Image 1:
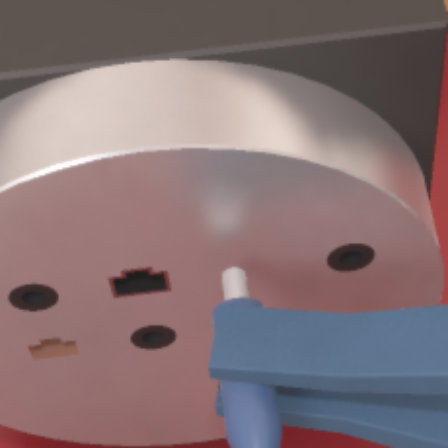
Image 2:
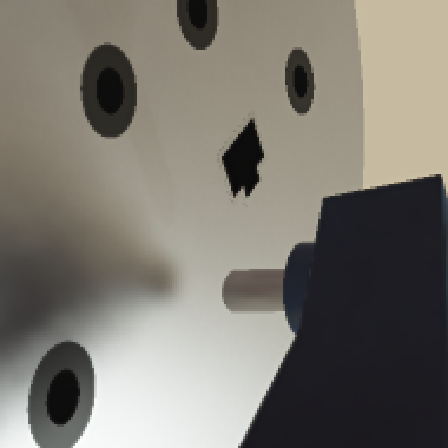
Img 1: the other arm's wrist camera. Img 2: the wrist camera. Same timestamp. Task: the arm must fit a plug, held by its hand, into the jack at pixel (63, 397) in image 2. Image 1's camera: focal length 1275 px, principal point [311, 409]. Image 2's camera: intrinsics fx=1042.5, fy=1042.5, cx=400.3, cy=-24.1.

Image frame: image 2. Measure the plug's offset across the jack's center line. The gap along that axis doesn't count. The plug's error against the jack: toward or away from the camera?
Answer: Away
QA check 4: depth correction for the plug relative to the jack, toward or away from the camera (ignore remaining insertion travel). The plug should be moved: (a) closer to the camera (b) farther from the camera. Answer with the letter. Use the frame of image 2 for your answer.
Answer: a
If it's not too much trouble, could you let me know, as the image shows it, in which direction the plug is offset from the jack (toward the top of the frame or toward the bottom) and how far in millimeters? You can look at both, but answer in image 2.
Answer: Toward the top of the frame, 12.0 mm
